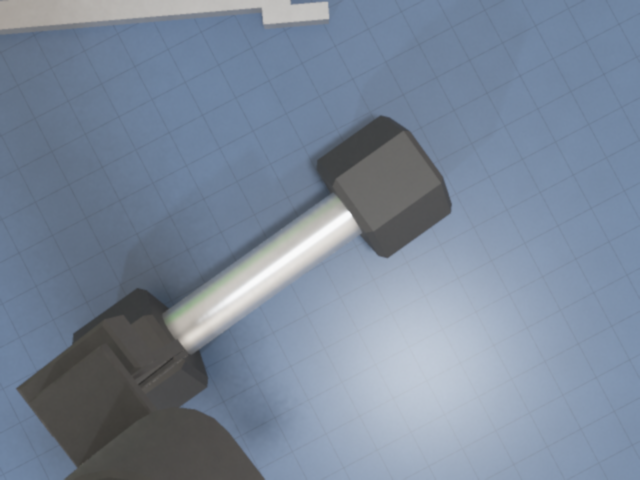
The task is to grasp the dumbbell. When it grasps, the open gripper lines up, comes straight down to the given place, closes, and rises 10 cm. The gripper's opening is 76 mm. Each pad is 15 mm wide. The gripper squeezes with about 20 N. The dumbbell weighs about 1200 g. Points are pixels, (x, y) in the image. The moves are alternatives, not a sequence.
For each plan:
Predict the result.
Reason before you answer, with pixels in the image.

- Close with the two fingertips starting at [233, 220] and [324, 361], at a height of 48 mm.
Way in: clear.
Between the pads: nothing. They close 11 mm short of it.
Answer: The fingers miss it, and close on air.

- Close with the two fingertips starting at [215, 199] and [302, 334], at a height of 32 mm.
Way in: clear.
The fingers overlap it by 5 mm from their tips.
They meet a corner or a slope.
That's too steep for friction to hold.
Answer: It slips out of the fingers as they lift.
